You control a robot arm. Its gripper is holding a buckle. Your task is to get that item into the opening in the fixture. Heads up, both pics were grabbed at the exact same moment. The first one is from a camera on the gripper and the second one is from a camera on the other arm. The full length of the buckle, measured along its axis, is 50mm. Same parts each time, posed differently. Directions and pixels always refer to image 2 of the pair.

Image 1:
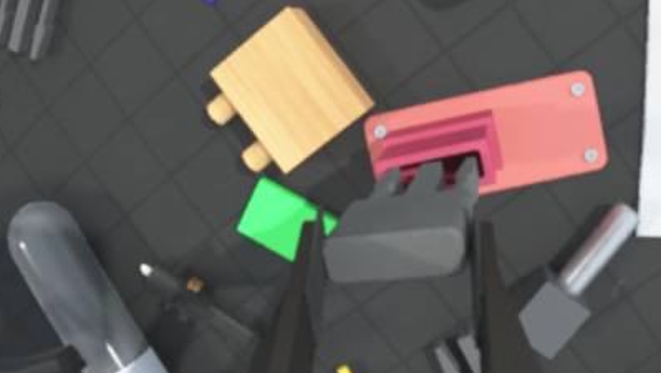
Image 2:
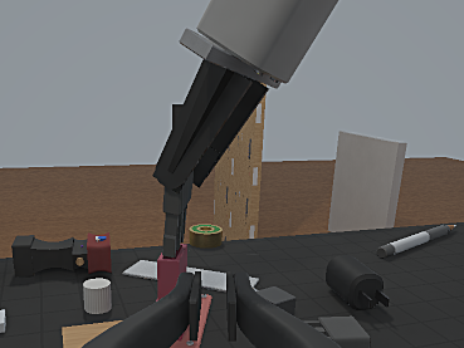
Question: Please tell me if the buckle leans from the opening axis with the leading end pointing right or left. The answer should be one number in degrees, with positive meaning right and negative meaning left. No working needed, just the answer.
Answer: -5
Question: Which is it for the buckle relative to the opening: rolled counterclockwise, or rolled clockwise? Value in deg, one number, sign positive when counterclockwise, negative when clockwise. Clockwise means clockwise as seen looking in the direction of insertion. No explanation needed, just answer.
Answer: -4
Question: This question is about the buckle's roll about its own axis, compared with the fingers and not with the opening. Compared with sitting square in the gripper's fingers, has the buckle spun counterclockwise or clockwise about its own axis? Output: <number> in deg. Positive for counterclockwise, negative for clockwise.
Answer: 10
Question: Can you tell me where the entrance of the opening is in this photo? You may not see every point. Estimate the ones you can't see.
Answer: (172, 251)
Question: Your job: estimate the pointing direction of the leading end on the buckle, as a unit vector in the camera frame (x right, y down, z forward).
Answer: [-0.13, 0.88, 0.46]

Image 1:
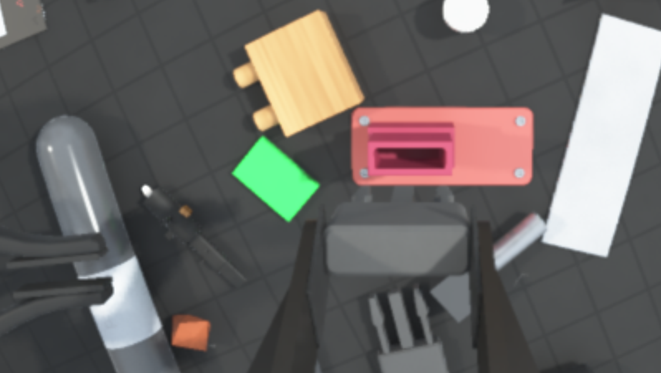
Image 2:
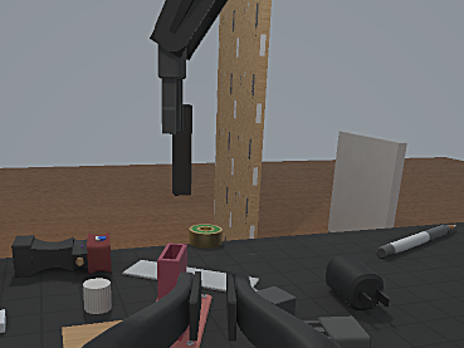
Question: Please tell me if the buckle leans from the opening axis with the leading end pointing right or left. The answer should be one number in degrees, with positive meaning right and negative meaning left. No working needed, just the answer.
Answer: 0
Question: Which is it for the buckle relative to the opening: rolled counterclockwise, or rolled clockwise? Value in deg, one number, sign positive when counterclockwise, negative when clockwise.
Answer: 0
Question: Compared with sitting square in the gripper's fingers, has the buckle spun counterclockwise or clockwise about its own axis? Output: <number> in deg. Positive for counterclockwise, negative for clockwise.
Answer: 0
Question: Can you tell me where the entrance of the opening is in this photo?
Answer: (172, 251)
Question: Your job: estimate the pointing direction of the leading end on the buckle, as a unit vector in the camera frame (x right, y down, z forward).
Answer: [-0.03, 0.94, 0.35]

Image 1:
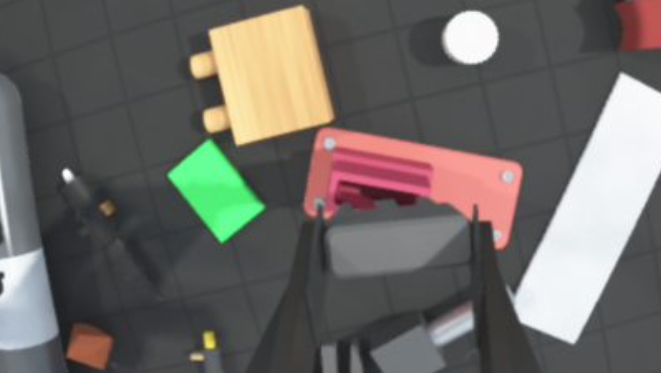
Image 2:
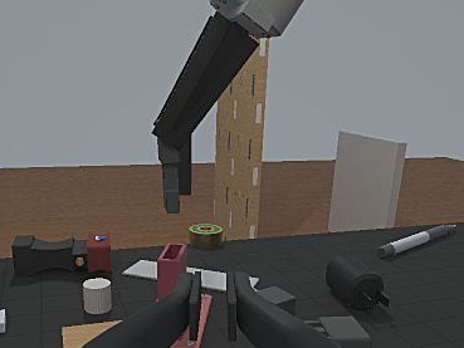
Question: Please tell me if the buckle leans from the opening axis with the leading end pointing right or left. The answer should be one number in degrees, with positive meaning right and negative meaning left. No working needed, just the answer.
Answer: 3
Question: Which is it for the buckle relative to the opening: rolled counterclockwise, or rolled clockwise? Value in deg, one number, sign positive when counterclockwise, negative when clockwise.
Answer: 15
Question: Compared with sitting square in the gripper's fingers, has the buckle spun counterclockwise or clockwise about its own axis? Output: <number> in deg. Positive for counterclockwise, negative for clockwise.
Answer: 5
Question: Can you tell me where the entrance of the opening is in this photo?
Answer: (172, 251)
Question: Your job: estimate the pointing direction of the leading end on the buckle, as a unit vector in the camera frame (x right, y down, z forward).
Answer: [0.03, 0.96, 0.29]

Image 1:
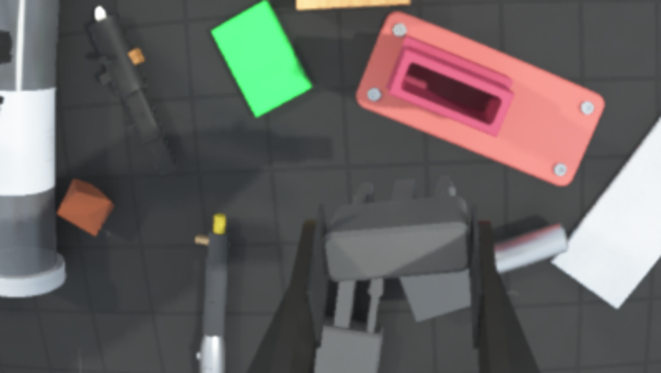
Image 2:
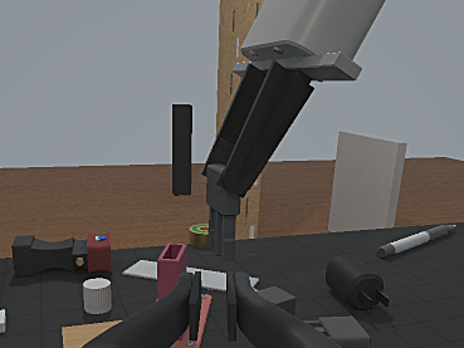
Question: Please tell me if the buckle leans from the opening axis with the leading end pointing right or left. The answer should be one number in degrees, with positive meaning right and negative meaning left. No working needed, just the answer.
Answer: 0
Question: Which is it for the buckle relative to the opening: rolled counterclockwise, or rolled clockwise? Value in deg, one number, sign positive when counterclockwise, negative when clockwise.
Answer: 27
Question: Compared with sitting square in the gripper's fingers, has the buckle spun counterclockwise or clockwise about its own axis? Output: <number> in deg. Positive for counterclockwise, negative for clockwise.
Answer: 5
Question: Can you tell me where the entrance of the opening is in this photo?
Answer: (172, 251)
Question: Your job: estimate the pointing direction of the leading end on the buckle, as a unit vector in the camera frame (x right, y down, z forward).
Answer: [-0.03, 0.94, 0.35]

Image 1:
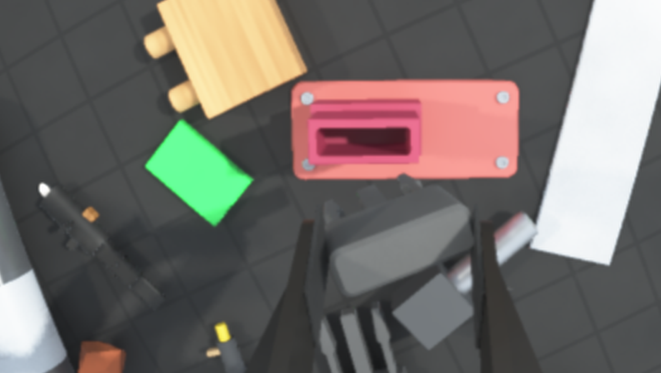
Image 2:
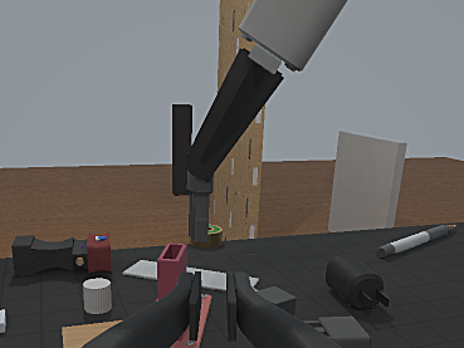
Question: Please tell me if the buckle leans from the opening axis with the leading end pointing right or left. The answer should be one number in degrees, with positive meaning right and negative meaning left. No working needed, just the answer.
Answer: -1
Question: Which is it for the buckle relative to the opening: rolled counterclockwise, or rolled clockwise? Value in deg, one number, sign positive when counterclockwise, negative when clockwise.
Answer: 18
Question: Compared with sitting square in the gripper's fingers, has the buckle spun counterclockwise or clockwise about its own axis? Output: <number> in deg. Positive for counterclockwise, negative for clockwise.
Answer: 18
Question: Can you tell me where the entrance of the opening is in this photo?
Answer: (172, 251)
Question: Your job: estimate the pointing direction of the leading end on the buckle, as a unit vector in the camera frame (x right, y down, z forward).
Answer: [-0.04, 0.98, 0.19]

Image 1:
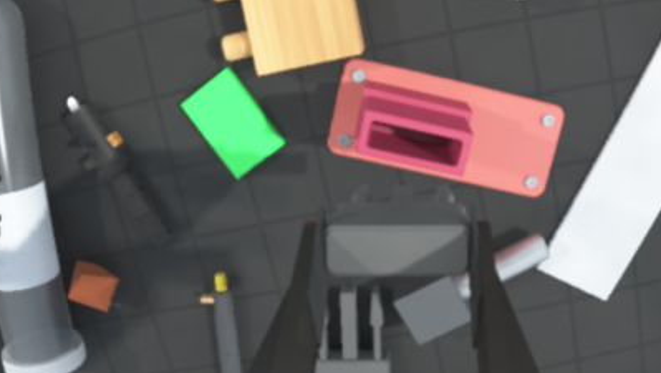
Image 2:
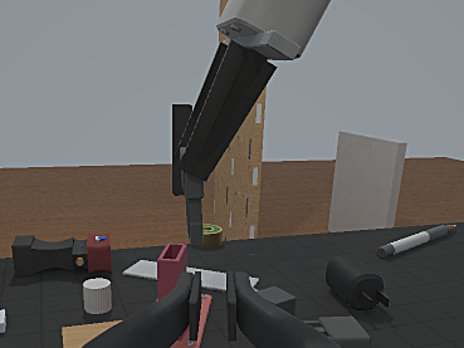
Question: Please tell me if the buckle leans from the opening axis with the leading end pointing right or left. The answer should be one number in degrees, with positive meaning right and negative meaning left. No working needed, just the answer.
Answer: 4
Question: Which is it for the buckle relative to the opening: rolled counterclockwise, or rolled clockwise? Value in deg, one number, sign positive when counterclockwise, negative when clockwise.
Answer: 13
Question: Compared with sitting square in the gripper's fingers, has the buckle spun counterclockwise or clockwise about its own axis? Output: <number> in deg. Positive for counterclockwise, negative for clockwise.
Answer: 0
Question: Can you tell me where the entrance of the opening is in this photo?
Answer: (172, 251)
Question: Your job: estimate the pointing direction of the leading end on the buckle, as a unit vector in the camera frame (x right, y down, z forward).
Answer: [0.04, 0.92, 0.39]
